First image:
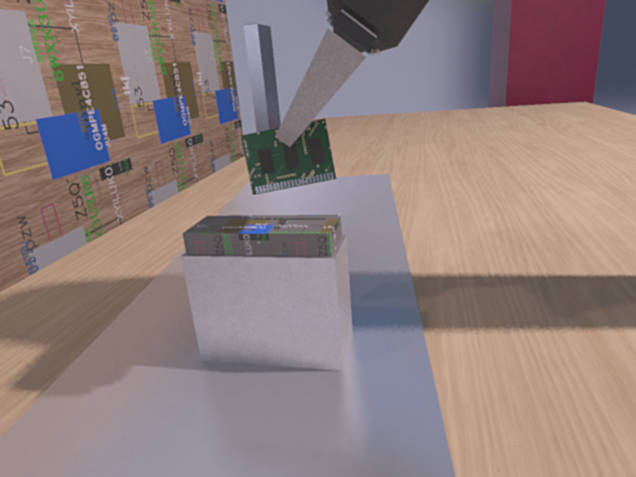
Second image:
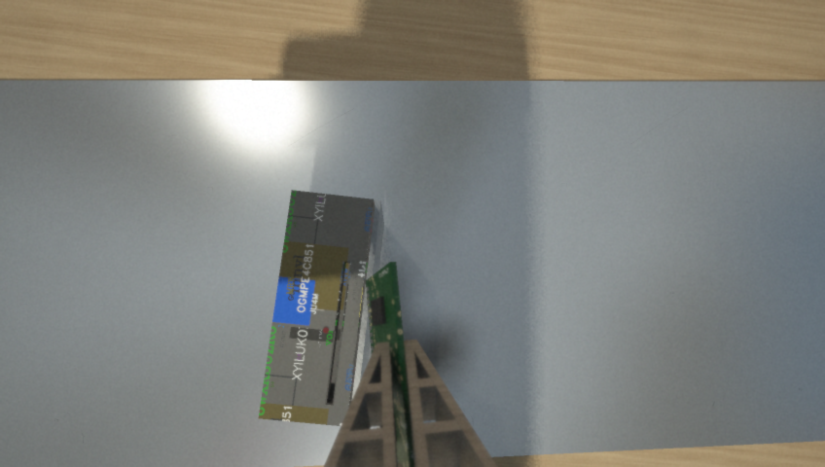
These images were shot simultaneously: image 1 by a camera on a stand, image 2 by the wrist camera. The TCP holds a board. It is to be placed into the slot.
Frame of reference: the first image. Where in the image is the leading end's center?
(294, 187)
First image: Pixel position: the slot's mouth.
(282, 218)
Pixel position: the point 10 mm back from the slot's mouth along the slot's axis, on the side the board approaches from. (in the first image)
(280, 200)
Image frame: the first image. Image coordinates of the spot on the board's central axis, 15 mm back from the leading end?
(289, 159)
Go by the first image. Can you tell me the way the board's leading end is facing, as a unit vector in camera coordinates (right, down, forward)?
[0.19, 0.98, 0.09]
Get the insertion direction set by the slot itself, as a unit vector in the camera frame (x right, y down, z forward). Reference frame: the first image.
[0.08, 0.93, 0.35]
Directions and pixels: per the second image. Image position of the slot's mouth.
(338, 331)
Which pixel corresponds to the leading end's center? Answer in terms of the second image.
(374, 356)
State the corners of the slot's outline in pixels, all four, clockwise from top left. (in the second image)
(344, 262), (350, 262), (332, 403), (326, 403)
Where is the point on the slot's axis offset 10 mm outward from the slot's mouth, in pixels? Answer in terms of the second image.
(334, 335)
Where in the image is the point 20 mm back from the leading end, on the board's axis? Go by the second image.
(389, 359)
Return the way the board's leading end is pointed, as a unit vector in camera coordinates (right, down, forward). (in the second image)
[-0.29, 0.25, 0.92]
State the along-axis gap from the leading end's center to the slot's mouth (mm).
13.8
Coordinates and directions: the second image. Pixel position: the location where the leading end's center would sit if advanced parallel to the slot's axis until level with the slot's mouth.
(375, 348)
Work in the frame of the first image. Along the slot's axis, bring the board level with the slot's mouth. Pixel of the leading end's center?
(296, 211)
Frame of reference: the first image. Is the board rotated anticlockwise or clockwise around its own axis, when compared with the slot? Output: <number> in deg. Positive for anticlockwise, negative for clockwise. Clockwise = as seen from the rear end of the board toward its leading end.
+11
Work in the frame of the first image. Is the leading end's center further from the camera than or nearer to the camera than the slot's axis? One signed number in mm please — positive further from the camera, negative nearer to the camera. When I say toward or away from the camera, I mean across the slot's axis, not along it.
+11.3
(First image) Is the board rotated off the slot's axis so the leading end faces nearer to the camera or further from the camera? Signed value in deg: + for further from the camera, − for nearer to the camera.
-16
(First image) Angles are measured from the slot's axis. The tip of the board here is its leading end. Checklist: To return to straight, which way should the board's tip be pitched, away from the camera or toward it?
The tip should be pitched 16° away from the camera.
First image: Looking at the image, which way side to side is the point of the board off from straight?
Right
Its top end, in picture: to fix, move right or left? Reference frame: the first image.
right
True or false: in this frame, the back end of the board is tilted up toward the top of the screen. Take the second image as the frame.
True
